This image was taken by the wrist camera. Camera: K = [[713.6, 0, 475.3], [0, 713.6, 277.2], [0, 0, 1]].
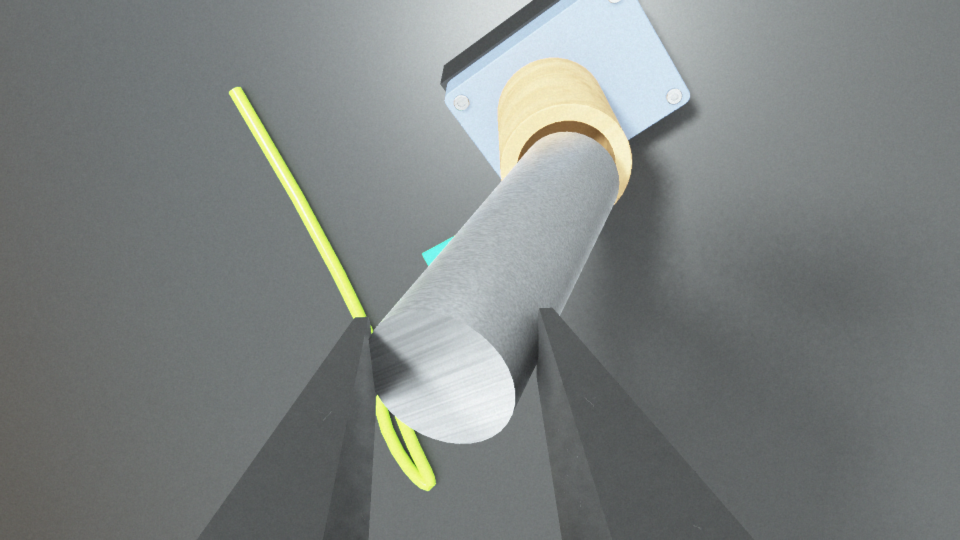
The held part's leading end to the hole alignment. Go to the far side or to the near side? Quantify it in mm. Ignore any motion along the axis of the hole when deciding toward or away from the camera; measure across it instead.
0.2 mm to the far side

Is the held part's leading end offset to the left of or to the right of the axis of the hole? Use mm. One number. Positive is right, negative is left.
-0.1

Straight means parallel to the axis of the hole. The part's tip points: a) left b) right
b

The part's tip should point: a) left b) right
a
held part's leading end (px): (568, 180)
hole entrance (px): (566, 168)
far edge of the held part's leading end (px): (579, 226)
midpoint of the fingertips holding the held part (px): (455, 345)
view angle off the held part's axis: 26°
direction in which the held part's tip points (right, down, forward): [0.35, -0.48, 0.80]

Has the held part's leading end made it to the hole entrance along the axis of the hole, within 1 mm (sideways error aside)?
no
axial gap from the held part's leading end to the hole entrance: 10.0 mm
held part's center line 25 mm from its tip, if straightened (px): (578, 217)
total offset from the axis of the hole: 0.3 mm
